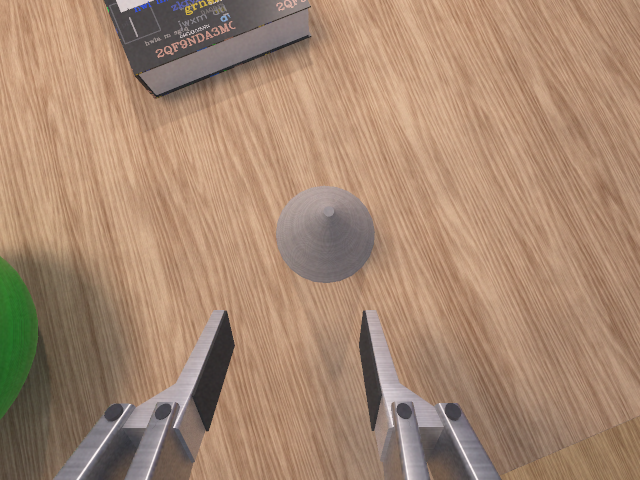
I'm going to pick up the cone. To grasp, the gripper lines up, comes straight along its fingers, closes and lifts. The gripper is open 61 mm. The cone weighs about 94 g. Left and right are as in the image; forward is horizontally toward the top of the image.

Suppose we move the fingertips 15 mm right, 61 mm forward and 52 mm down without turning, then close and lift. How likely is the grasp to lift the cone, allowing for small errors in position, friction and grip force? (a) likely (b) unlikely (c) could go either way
c

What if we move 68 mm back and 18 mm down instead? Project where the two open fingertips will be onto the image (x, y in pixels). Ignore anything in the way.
(235, 465) and (358, 465)

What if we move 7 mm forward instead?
(232, 312) and (360, 312)

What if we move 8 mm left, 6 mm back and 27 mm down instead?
(230, 332) and (338, 332)

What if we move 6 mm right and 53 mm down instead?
(265, 315) and (357, 315)
